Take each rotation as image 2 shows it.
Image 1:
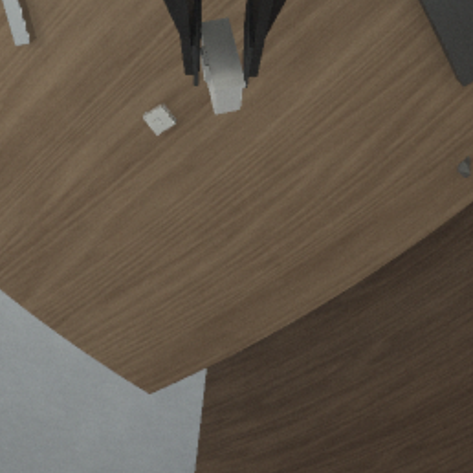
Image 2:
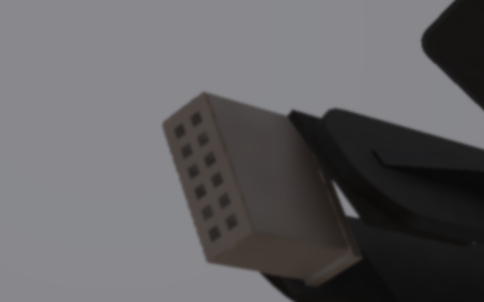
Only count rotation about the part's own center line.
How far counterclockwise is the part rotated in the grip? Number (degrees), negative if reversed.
-14

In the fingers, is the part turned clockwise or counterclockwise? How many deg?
14 degrees clockwise

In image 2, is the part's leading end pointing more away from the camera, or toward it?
toward
